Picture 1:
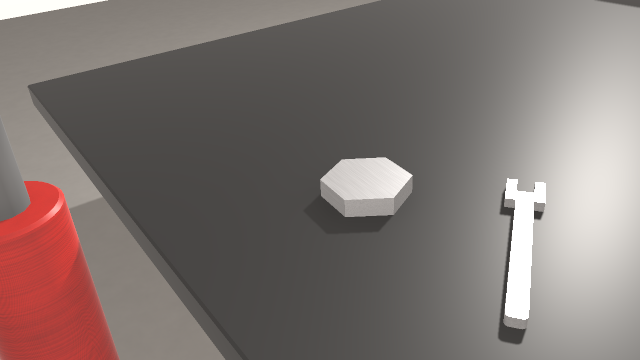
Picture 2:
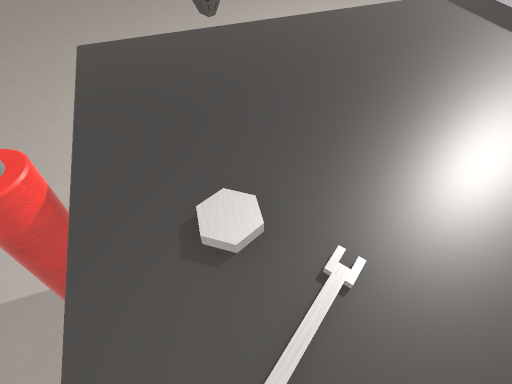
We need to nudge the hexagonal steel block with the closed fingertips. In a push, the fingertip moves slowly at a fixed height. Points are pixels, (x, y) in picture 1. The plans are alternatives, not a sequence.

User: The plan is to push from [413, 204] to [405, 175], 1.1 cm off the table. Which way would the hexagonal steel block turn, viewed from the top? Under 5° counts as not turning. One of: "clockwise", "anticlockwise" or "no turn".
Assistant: anticlockwise

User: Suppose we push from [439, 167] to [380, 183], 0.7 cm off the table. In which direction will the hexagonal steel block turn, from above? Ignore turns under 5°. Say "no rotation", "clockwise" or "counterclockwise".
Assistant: no rotation

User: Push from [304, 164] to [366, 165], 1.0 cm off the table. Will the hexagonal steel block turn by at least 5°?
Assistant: Yes

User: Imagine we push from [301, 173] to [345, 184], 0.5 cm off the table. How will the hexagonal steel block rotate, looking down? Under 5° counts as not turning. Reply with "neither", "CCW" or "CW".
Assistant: neither

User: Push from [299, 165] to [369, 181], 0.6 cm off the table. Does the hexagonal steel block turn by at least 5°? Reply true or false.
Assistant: true

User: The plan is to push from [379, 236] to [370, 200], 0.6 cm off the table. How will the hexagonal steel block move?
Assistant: It slides along with almost no turn.
